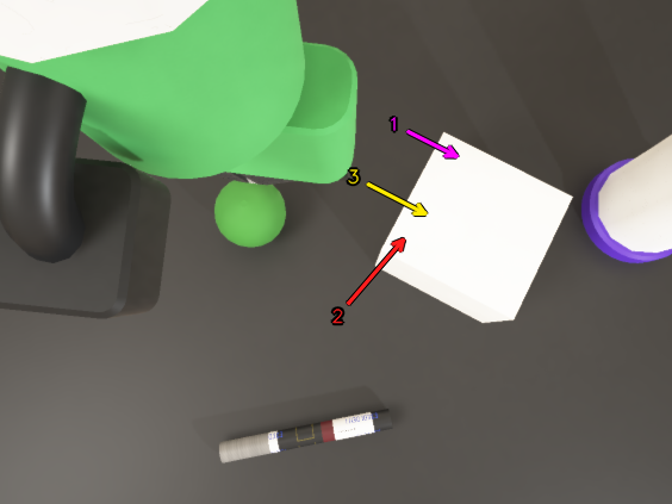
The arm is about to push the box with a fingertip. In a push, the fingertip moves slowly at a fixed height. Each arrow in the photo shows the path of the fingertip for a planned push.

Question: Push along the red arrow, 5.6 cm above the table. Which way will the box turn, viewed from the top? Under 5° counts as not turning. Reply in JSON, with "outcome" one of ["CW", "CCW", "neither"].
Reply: {"outcome": "CW"}
